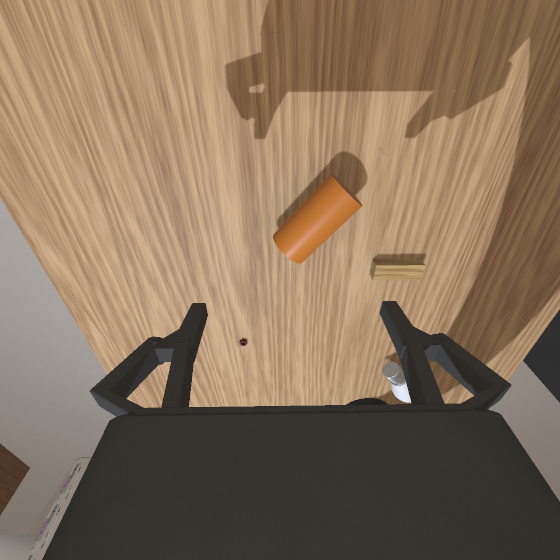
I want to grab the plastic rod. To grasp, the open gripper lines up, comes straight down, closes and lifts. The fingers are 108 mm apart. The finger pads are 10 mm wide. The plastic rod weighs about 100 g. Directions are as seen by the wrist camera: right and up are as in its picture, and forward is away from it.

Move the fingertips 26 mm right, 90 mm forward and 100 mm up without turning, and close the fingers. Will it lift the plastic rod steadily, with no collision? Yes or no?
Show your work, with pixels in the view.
Open fingertips: (259, 192) and (374, 191)
Their height above the table: 17 mm
Way in: clear.
The fingers overlap it by 25 mm from their tips.
They only catch its edge, so the first finger pushes it aside.
Answer: No

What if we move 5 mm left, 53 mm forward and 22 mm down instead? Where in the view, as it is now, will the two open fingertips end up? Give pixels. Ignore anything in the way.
(217, 330) and (351, 328)

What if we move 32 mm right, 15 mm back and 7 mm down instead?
(255, 325) and (445, 323)
